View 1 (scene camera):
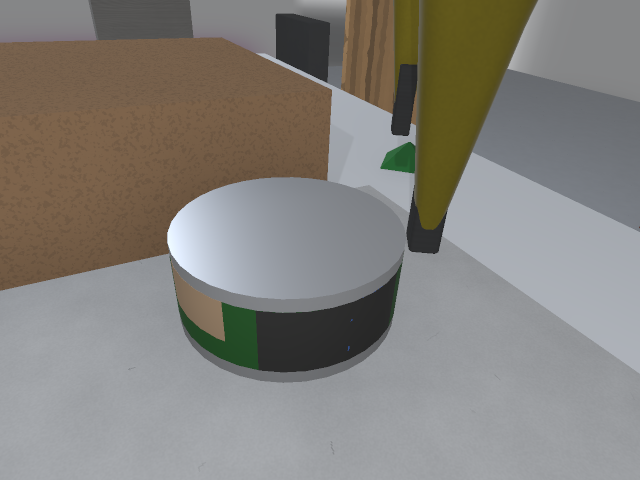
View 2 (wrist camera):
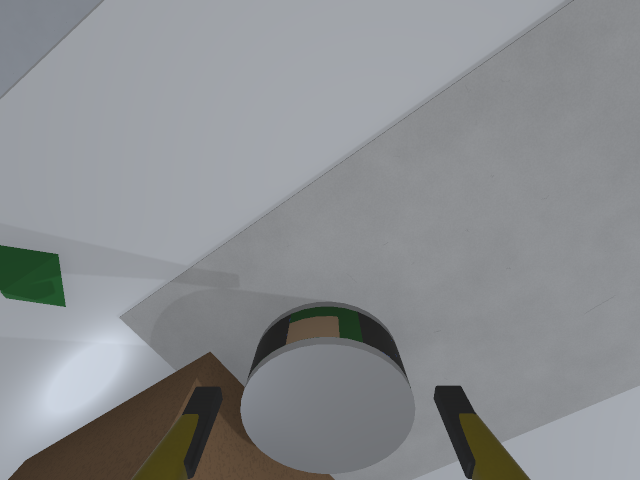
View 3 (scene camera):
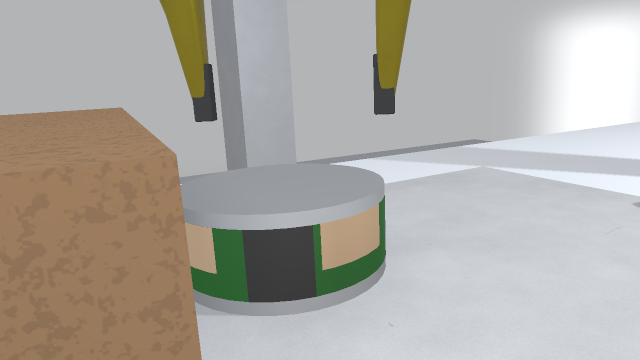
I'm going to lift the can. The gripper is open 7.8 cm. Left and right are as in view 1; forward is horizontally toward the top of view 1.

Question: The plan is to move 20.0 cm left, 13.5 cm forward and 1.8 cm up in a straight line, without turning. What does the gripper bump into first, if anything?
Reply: The box
